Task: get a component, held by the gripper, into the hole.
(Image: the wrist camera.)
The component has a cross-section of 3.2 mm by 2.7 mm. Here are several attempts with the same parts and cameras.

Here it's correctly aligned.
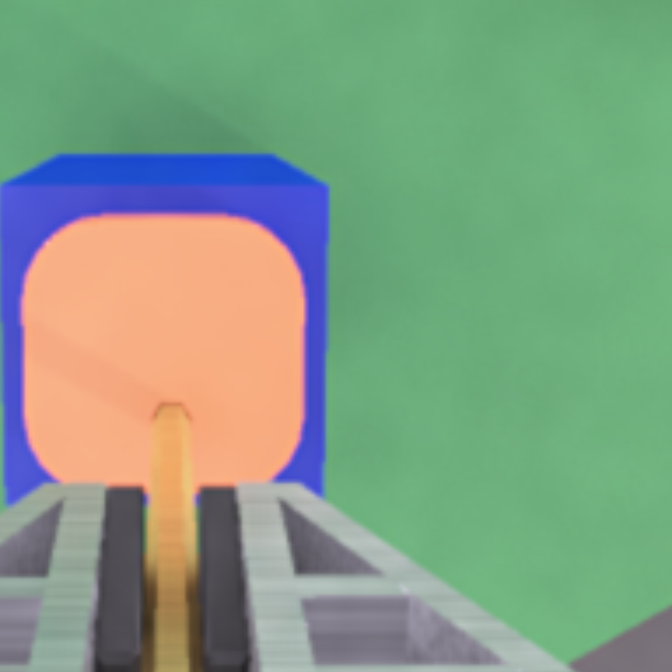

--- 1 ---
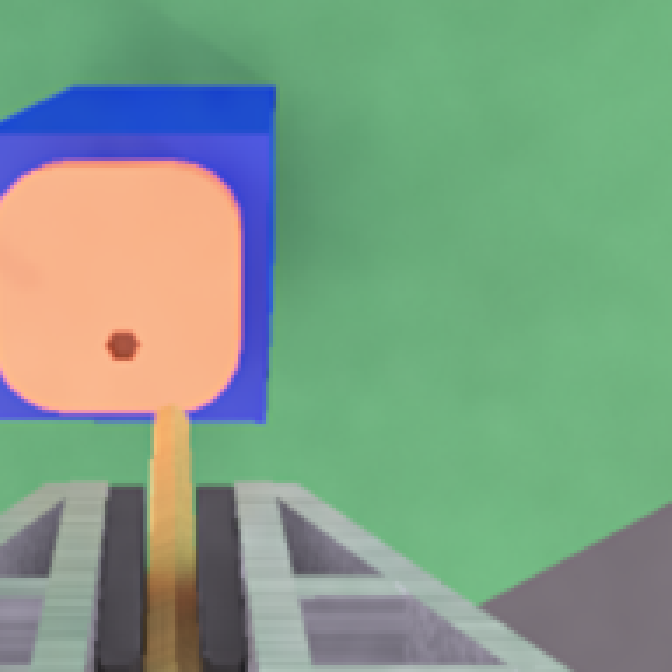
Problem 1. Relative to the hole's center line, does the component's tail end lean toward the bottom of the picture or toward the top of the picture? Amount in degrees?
Up, 3°

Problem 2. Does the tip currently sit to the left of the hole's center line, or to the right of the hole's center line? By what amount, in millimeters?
Right, 6.1 mm

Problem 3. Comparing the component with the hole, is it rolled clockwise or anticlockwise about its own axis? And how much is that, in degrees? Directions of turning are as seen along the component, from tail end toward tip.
Anticlockwise, 23°

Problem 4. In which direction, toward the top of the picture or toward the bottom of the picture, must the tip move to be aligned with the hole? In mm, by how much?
Up, 2.5 mm

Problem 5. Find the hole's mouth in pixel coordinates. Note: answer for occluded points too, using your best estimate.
(123, 345)

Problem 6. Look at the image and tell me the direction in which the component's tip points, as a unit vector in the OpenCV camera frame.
[-0.01, -0.21, 0.98]

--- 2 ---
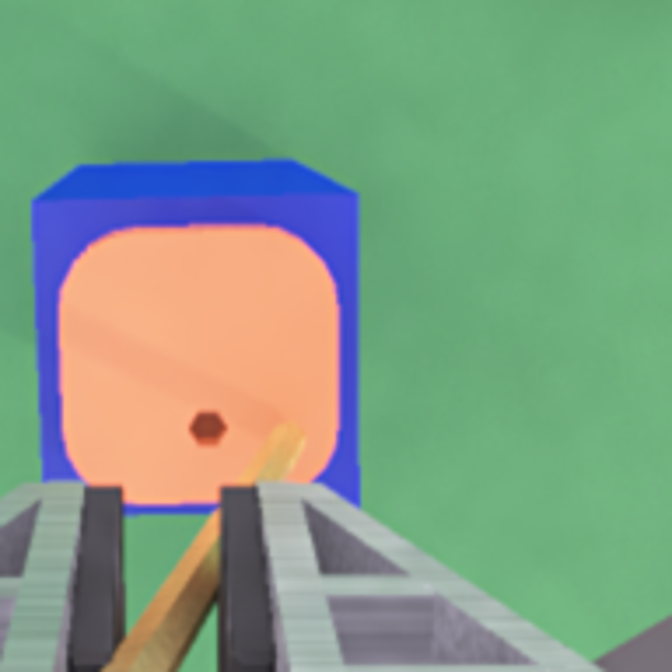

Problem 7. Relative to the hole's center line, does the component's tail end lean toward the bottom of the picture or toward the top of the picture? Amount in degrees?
Up, 2°

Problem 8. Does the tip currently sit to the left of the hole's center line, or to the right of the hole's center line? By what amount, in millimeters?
Right, 7.1 mm

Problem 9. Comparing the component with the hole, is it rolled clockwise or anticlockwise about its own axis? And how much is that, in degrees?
Anticlockwise, 17°

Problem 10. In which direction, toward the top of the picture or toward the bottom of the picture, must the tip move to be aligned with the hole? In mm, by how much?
Up, 0.5 mm

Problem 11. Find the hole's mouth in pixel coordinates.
(208, 428)

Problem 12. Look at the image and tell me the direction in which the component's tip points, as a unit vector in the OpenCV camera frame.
[0.15, -0.18, 0.97]

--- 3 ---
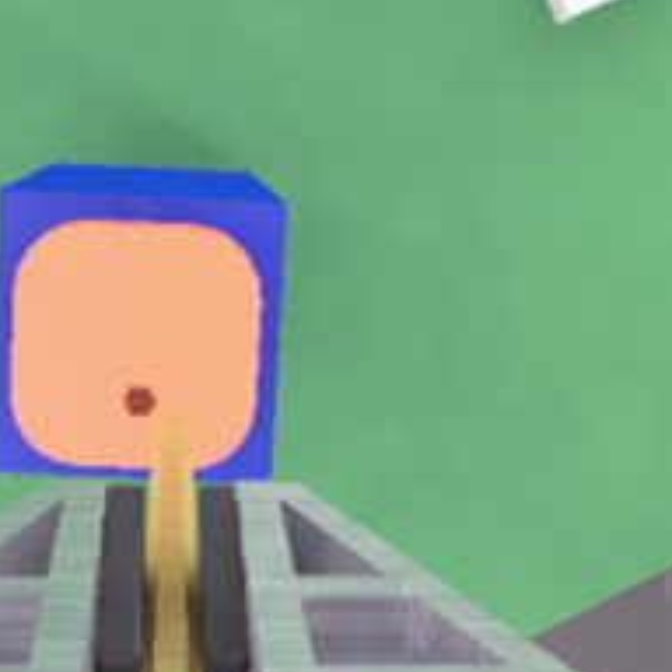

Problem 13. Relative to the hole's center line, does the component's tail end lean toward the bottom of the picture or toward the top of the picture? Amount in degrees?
Up, 1°

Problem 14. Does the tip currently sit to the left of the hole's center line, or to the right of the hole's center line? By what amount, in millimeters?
Right, 3.3 mm

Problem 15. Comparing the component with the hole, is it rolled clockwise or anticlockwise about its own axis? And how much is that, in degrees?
Anticlockwise, 4°

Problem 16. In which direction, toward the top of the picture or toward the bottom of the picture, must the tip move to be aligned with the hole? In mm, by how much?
Down, 1.1 mm

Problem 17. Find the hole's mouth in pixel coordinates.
(139, 401)

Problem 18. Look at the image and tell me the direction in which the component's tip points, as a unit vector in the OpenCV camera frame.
[-0.01, -0.20, 0.98]
